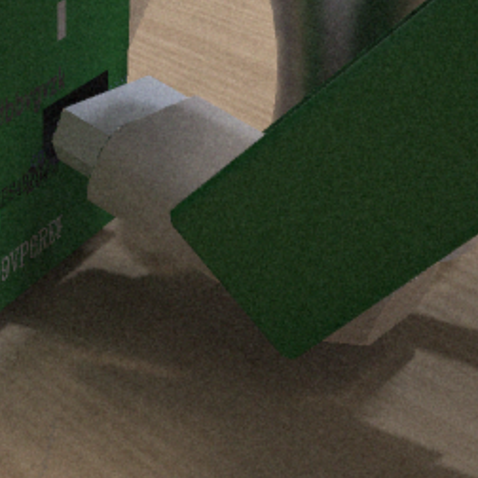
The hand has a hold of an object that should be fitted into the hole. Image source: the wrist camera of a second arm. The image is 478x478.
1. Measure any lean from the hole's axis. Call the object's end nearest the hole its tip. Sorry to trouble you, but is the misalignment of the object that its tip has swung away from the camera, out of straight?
Yes
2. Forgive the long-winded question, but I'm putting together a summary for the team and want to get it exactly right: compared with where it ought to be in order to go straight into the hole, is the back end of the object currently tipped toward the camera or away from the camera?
Toward
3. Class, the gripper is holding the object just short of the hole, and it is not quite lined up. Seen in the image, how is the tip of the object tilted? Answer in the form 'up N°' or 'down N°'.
up 21°
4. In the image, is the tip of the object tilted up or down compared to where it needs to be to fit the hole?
up
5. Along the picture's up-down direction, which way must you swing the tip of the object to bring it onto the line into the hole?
Downward
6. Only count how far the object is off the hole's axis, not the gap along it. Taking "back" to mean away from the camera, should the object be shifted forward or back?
back
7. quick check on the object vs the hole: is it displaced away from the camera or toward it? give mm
toward the camera, 2.0 mm
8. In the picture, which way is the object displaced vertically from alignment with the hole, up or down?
Up
